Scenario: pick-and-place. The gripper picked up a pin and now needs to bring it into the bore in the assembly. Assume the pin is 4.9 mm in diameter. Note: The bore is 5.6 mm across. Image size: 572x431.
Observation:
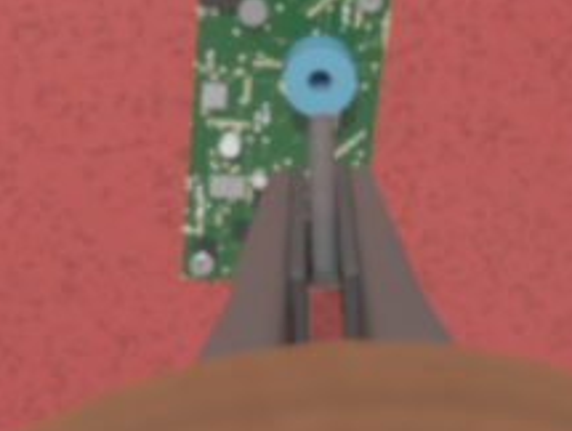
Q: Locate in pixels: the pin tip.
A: (321, 121)
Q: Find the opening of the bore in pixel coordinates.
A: (319, 82)
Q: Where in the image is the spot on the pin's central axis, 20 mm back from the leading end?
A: (322, 196)
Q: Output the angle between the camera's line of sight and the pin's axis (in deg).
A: 41
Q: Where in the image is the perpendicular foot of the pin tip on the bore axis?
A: (321, 121)
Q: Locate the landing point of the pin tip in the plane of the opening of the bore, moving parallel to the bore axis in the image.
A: (319, 82)
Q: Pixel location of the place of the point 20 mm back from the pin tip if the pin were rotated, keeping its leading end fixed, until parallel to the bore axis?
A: (323, 162)
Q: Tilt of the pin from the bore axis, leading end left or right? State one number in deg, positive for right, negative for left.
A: 1
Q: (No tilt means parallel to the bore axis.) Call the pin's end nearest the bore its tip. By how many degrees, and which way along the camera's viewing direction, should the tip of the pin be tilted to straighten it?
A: 21° away from the camera
